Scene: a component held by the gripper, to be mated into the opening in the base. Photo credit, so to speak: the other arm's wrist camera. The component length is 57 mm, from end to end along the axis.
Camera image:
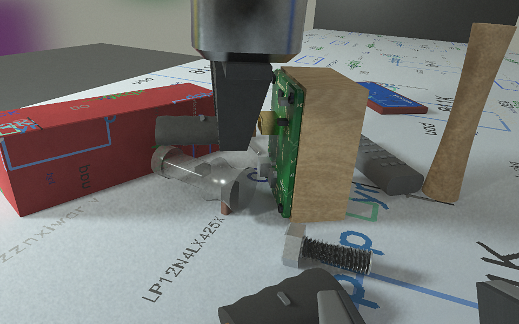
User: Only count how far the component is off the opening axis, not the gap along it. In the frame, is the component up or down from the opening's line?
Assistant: It's down from the line in the frame.
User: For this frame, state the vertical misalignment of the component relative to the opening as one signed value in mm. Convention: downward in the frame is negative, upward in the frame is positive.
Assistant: -4 mm
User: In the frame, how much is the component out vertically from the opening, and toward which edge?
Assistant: 4 mm, toward the bottom edge
